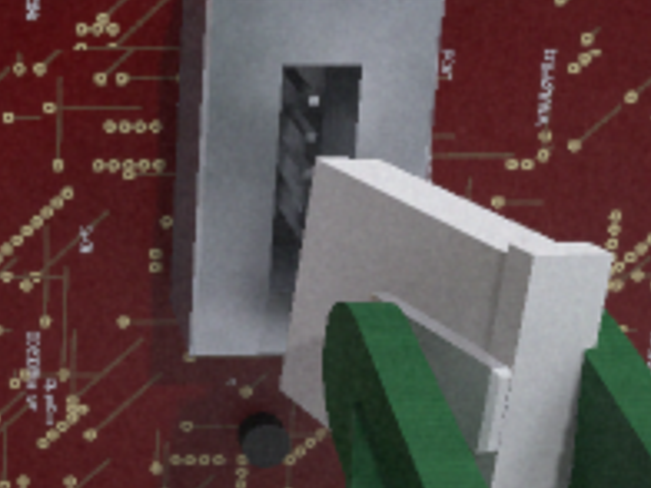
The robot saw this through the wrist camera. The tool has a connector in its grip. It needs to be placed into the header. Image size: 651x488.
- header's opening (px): (314, 180)
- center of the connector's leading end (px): (326, 272)
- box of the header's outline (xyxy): [268, 65, 362, 291]
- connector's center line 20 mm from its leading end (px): (522, 396)
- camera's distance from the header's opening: 10.5 cm
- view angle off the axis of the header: 26.9 degrees
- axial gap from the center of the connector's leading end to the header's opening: 3 mm
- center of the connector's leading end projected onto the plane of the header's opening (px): (313, 252)
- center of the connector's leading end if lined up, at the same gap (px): (327, 198)
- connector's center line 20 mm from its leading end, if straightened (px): (420, 421)
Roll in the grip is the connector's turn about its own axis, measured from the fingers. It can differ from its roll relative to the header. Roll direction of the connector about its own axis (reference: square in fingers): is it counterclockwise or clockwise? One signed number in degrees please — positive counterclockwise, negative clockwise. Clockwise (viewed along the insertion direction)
-6.8
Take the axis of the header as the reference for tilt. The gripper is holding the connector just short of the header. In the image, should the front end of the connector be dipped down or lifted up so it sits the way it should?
up
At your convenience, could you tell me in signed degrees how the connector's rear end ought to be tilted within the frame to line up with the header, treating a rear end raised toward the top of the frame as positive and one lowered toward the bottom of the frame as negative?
-2.9°
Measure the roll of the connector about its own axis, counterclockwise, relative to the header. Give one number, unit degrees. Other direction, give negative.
-7.4
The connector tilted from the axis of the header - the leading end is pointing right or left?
left
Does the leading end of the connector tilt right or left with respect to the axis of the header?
left
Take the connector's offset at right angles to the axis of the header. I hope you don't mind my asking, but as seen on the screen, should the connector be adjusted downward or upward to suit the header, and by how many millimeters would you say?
Upward, 6 mm
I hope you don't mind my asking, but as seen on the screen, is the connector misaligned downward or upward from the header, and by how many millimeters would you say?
Downward, 6 mm
